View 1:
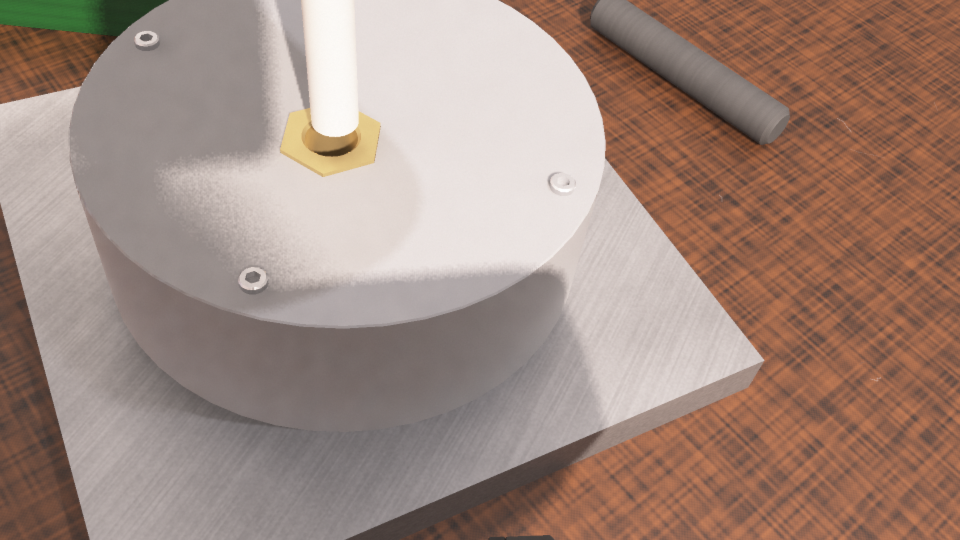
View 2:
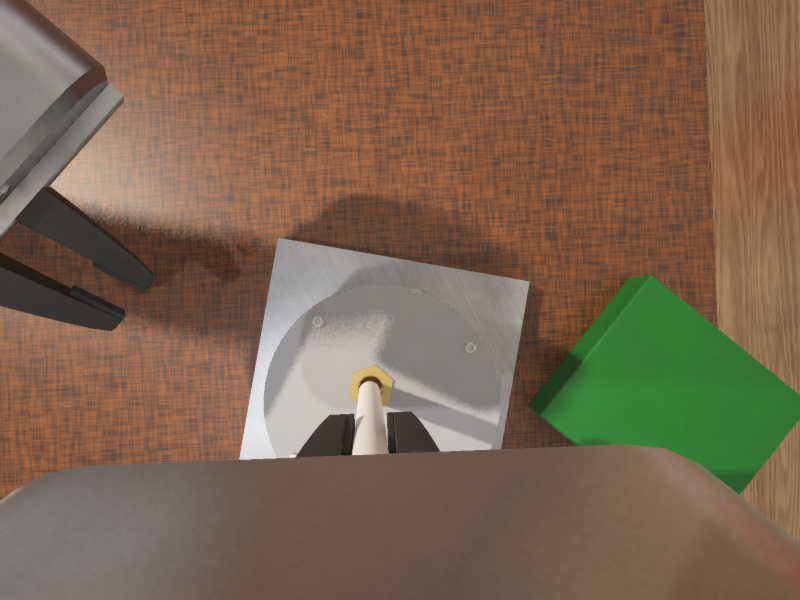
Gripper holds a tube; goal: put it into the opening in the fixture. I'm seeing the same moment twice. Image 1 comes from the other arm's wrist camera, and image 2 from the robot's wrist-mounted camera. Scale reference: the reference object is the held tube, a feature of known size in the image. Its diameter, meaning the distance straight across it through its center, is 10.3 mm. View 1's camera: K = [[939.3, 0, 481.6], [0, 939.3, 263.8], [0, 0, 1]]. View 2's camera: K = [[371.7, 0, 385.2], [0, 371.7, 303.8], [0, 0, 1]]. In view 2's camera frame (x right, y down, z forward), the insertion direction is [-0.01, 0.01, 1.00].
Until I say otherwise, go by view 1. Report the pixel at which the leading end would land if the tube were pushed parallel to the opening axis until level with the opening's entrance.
(335, 136)

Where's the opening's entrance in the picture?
(331, 135)

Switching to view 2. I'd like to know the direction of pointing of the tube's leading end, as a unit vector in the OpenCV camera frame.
[-0.05, 0.01, 1.00]

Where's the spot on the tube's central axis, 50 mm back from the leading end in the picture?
(370, 422)

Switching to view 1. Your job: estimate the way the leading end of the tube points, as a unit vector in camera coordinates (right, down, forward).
[-0.07, 0.65, 0.76]

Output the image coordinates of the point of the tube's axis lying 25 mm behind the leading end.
(329, 24)

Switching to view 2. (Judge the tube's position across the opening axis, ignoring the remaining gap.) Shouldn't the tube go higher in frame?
Yes

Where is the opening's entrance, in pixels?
(370, 388)

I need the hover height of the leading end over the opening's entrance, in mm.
4.5 mm

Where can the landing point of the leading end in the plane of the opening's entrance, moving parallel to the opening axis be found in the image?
(369, 389)

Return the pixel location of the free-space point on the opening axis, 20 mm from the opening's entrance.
(369, 398)

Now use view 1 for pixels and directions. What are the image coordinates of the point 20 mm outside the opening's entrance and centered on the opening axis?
(329, 64)

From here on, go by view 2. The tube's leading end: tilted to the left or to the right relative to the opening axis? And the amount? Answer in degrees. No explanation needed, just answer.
left, 2°

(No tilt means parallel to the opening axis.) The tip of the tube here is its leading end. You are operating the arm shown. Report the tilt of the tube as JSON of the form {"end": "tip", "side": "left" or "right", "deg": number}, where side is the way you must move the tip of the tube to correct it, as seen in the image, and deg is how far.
{"end": "tip", "side": "right", "deg": 2}

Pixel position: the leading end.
(369, 391)

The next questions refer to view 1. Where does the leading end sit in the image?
(335, 121)

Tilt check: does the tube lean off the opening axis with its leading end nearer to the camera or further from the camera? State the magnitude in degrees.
nearer, 2°

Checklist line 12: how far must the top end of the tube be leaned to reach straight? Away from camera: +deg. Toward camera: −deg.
-2°
